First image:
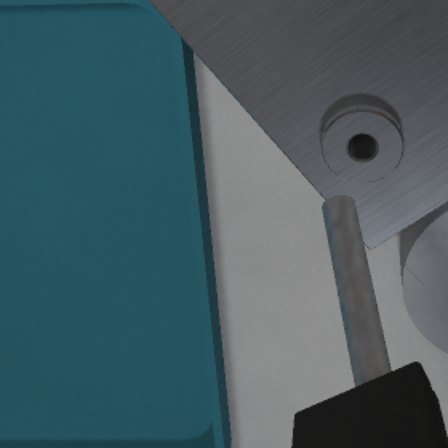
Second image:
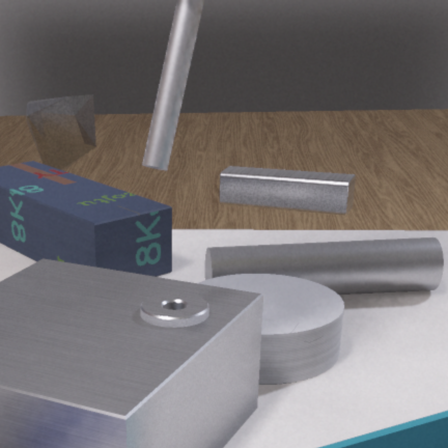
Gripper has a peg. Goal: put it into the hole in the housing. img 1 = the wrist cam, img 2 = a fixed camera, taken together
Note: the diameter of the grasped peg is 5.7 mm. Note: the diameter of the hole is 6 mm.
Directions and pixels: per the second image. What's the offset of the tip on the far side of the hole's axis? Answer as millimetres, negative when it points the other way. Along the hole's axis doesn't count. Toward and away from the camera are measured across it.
-7
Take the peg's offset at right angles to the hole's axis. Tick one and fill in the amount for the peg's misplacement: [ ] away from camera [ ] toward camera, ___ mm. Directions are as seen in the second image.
Toward camera, 7 mm
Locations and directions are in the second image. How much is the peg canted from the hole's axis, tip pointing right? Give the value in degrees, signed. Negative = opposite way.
-13
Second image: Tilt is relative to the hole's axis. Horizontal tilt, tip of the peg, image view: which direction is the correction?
Right
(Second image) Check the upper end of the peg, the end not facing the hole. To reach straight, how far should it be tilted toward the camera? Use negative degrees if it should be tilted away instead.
18°
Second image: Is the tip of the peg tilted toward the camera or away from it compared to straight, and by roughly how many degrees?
Toward the camera, 18°
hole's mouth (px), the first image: (362, 147)
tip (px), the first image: (338, 205)
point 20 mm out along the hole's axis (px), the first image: (363, 196)
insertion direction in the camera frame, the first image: [0.04, -0.43, 0.90]
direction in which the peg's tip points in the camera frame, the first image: [-0.13, -0.70, 0.70]
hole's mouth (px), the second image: (174, 304)
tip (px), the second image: (154, 167)
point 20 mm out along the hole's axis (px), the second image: (174, 226)
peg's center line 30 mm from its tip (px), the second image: (185, 27)
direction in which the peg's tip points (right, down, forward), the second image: [-0.21, 0.96, 0.19]
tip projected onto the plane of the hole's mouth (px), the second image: (156, 315)
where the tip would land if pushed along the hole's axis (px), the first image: (341, 115)
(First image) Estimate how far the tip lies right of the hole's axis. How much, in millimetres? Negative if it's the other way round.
-4
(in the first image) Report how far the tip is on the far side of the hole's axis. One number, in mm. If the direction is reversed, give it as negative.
-7
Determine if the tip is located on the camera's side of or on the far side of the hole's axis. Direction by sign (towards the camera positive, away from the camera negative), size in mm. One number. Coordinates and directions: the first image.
+7
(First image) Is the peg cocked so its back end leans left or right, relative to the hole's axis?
right
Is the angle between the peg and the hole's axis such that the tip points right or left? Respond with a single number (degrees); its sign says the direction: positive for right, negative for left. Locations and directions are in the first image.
-10
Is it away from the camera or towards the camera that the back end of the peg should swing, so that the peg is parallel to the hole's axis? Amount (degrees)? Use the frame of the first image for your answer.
towards, 20°
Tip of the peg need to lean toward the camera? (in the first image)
No
